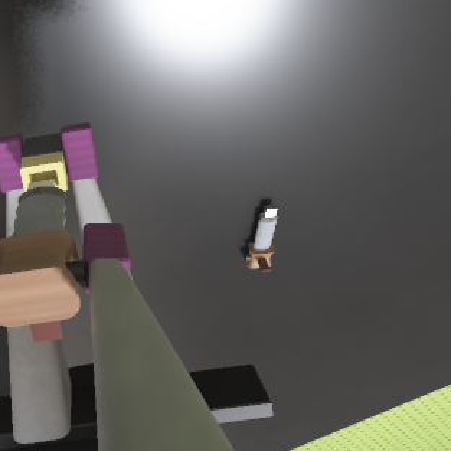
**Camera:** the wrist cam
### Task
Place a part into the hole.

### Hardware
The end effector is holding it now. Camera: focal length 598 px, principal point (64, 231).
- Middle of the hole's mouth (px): (43, 179)
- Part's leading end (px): (42, 187)
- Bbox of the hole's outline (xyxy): [28, 170, 58, 189]
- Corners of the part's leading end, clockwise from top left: (28, 182), (54, 178), (57, 191), (31, 195)
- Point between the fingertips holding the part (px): (41, 239)
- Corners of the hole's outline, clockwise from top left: (28, 174), (55, 170), (58, 184), (31, 189)
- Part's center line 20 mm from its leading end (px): (39, 223)
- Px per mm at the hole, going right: 3.8
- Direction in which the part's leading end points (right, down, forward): [0.01, -0.47, 0.88]
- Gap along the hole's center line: 7 mm
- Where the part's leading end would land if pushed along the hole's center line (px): (43, 176)
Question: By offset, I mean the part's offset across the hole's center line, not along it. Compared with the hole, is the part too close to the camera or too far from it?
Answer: Too close
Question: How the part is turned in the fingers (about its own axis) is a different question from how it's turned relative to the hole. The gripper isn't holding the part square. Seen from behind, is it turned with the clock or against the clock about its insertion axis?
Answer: It's turned against the clock.
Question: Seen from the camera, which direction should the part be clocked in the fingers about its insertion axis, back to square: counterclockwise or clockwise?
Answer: clockwise
